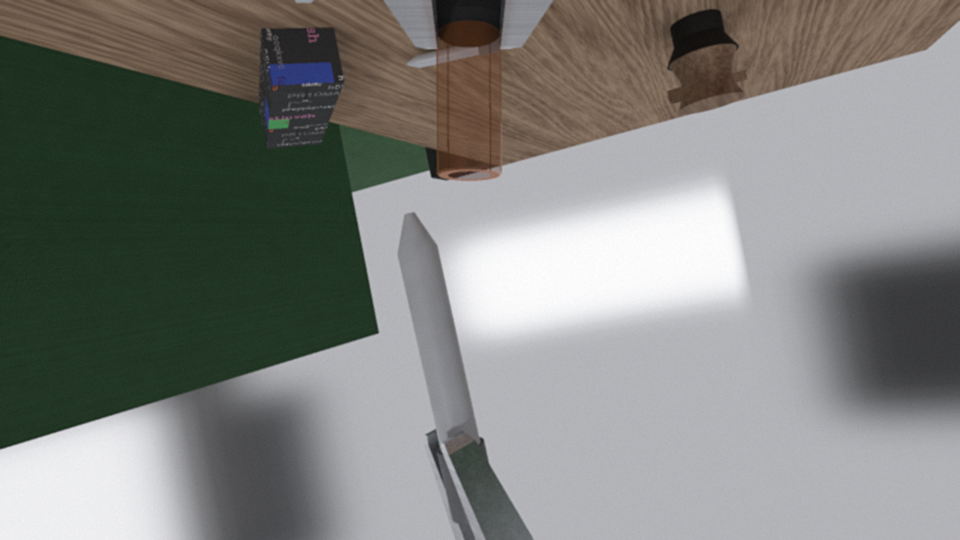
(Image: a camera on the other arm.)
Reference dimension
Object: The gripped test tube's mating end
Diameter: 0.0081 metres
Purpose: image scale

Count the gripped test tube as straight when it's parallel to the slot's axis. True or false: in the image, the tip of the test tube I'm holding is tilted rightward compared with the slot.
False

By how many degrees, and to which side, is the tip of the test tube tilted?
12° to the left

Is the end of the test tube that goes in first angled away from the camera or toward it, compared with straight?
toward

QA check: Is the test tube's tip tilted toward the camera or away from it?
The tip is tilted 3° toward the camera.

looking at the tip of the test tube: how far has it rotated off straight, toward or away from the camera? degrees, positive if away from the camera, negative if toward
-3°

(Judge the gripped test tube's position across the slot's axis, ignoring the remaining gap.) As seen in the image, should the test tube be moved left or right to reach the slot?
Right
